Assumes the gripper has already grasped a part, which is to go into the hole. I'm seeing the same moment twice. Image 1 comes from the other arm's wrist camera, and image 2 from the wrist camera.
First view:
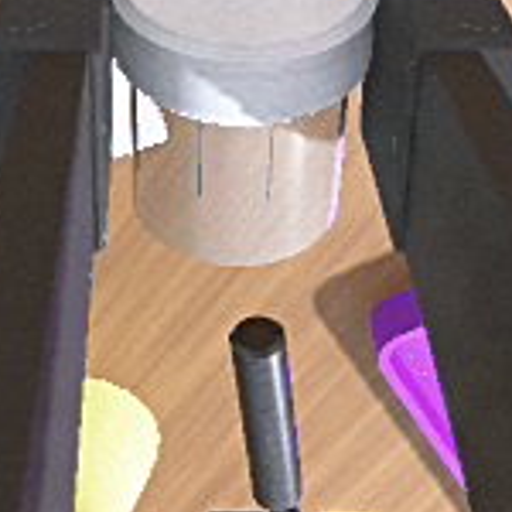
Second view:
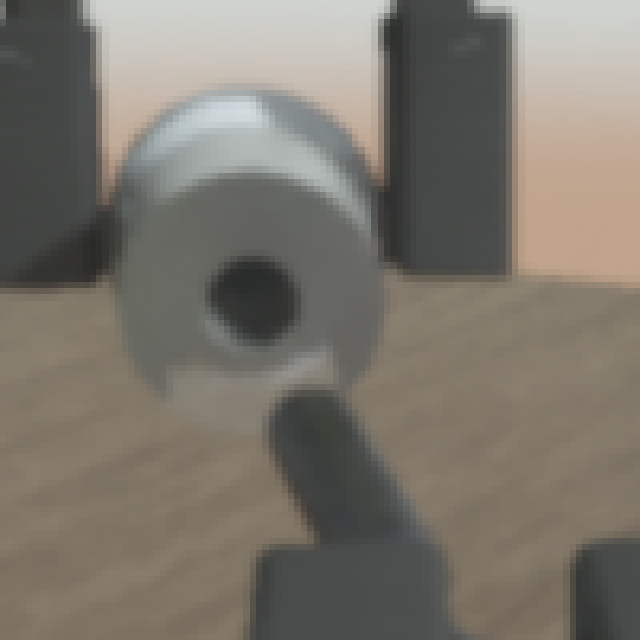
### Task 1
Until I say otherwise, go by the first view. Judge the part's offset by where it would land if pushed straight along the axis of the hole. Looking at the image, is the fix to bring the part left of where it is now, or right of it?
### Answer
The fix is to bring it left.

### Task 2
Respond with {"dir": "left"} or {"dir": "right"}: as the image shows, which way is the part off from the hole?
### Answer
{"dir": "right"}

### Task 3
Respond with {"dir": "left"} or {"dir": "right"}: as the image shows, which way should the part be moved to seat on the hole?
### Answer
{"dir": "left"}

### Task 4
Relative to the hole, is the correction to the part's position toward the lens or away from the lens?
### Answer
Toward the lens

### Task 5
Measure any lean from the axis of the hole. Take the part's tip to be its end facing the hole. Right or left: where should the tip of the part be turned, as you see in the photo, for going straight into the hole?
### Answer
right

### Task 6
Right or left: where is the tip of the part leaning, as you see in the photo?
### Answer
left

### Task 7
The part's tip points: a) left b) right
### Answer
a
